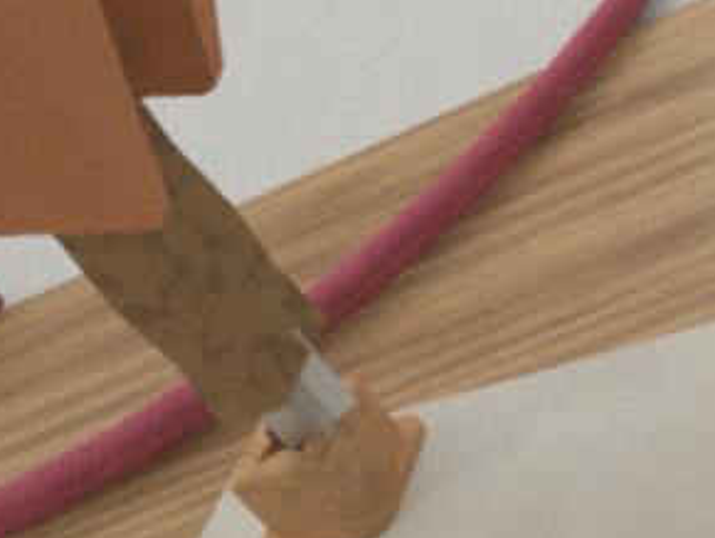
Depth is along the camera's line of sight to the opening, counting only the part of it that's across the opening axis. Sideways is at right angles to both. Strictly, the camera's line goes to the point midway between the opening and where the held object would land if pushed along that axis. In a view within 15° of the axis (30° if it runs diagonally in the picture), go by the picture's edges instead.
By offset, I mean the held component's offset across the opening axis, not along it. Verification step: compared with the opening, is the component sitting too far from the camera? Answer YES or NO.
NO

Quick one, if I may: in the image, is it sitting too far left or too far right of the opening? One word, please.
right

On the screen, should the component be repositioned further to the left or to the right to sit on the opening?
It should be repositioned further to the left.
